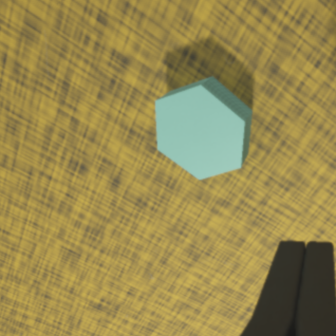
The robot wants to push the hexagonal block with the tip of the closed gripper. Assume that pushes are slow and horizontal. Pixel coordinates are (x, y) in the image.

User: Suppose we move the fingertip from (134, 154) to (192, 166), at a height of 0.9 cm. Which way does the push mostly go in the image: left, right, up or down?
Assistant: right

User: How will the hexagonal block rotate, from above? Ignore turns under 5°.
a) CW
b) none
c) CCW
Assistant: c
